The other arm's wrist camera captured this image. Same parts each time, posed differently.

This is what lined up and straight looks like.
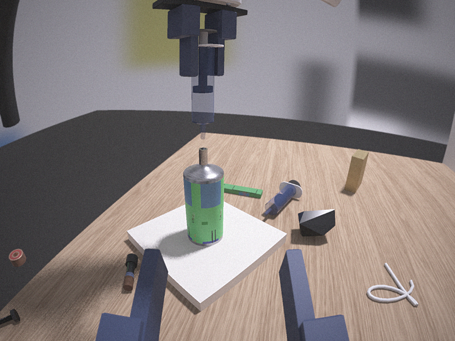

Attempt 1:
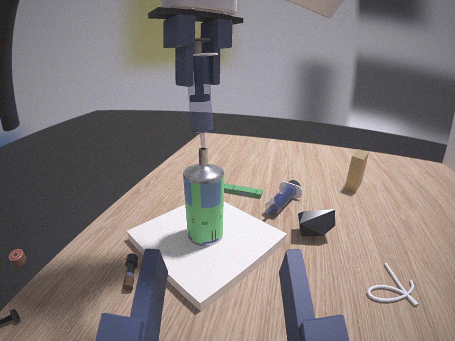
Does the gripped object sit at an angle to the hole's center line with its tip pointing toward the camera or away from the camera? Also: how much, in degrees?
Toward, 1°
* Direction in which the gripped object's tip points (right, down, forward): [0.04, 0.92, 0.40]

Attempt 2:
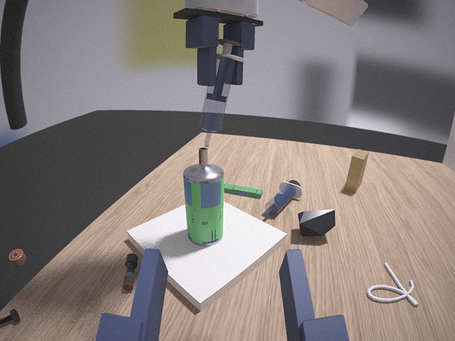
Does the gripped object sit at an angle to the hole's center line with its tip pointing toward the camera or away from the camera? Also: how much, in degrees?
Toward, 6°
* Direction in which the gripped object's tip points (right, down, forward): [-0.21, 0.93, 0.29]

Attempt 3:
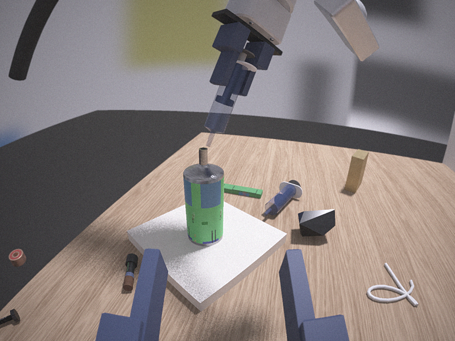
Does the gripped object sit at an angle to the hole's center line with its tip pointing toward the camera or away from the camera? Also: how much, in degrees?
Toward, 13°
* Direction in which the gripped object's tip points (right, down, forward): [-0.35, 0.92, 0.16]
